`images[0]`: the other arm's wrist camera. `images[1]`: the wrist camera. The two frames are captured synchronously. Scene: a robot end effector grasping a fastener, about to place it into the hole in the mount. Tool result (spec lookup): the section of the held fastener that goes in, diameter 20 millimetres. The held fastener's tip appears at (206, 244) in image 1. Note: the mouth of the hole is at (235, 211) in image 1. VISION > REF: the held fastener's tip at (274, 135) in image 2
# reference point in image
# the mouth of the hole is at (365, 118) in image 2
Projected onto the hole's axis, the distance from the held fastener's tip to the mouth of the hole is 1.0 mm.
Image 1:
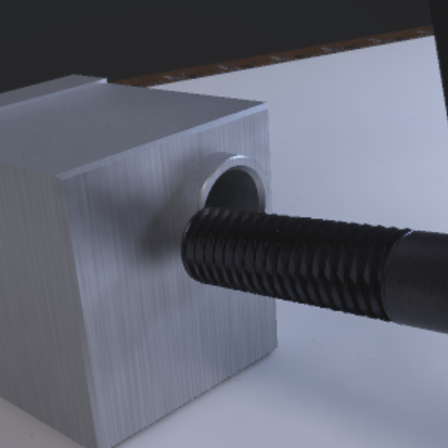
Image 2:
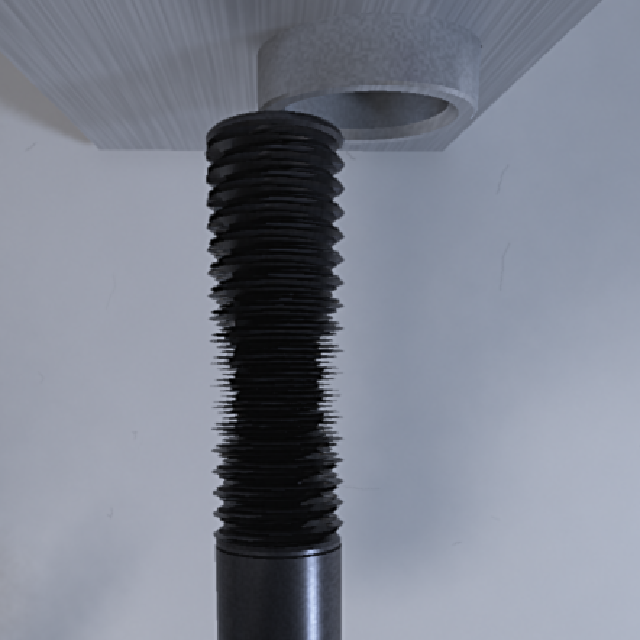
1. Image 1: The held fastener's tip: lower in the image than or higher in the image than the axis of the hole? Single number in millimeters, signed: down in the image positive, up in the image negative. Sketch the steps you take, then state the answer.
Tip at (206, 244), hole at (235, 211)
Gap along the axis ≈ 1.0 mm
Pushed straight in, it lands at (203, 244)
Its miss has a component of 39.2 px down in the image
Scale that way ≈ 3.93 px/mm
Offset = 39.2 / 3.93 = 10.0 mm
Answer: +10.0
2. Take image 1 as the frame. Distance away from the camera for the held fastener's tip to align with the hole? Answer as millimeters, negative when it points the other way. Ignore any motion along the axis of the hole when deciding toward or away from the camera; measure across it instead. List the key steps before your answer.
Image 1: tip at (206, 244), hole at (235, 211)
Image 2: tip at (274, 135), hole at (365, 118)
Let g be the gap along the axis, d the offset away from image 1's camera, and s the offset downward in image 1
s ≈ 10.0 mm
In image 1 it looks -4.9 mm out along the axis: 0.76 g + 0.65 d - 0.02 s = -4.9
In image 2 it looks -12.7 mm across the axis (right is positive): 0.82 d - 0.58 s = -12.7
Solving: g = 1.0 mm, d = -8.4 mm
Answer: +8.4
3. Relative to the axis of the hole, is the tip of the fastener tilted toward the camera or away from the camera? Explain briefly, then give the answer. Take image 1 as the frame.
If it were straight, the fastener would be seen about 48° from end-on
It's seen about 46° from end-on
Its tail end leans 48 - 46 = 2° toward the camera, so its tip points away from the camera
Answer: away
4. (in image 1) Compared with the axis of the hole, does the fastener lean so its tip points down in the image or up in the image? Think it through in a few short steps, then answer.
Tip at (206, 244)
50 mm back along its center line: (376, 272)
If it were straight, that would be at (375, 293)
The difference has a component of 21.1 px up in the image
At about 4.77 px/mm, that's 21.1 / 4.77 = 4.4 mm
Its tail end leans asin(4.4 / 50) = 5° that way, so its tip points down in the image
Answer: down
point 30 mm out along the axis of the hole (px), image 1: (329, 234)
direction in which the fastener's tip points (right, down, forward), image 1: [-0.67, -0.19, 0.72]
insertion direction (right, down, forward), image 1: [-0.67, -0.27, 0.69]
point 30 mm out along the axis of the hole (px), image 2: (359, 348)
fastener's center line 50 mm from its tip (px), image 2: (277, 488)
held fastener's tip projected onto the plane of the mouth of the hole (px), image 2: (274, 127)
